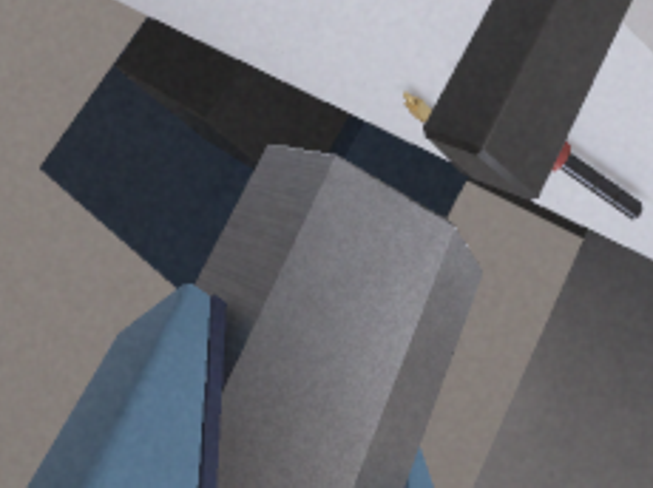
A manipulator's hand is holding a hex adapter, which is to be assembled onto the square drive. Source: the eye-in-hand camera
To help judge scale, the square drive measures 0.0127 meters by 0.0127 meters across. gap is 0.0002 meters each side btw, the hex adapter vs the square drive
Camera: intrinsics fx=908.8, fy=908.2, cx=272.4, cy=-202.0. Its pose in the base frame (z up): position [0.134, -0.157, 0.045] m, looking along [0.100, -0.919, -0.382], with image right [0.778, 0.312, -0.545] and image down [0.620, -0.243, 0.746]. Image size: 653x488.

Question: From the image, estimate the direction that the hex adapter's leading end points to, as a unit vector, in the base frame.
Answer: [-0.03, -0.13, -0.99]
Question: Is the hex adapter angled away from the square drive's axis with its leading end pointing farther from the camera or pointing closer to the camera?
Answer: farther
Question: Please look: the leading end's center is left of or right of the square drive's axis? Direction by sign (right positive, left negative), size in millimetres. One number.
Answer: -8.9
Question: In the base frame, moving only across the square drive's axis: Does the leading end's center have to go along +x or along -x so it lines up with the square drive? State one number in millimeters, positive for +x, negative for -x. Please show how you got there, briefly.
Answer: Move right ≈ 8.9 mm, along [0.89, 0.46, 0.00]
Move farther from the camera ≈ 7.3 mm, along [0.46, -0.89, 0.00]
x: 8.9 × 0.89 + 7.3 × 0.46 = 11.3 mm
Final answer: 11.3
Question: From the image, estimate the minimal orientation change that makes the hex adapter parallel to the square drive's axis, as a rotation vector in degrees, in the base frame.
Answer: [8, -2, 0]
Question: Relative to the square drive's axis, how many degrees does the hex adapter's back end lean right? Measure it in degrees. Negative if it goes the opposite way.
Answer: 5
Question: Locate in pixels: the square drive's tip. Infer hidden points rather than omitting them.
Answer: [475, 167]
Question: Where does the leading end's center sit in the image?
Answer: [374, 204]
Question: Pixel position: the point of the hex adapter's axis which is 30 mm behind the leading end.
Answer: [258, 464]
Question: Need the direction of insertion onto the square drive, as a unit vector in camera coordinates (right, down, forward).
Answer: [0.55, -0.75, 0.38]
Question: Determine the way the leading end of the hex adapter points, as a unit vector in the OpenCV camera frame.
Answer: [0.48, -0.73, 0.50]
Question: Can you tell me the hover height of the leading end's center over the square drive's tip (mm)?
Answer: 12.1 mm
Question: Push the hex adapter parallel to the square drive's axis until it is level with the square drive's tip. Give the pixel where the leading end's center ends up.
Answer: [420, 120]
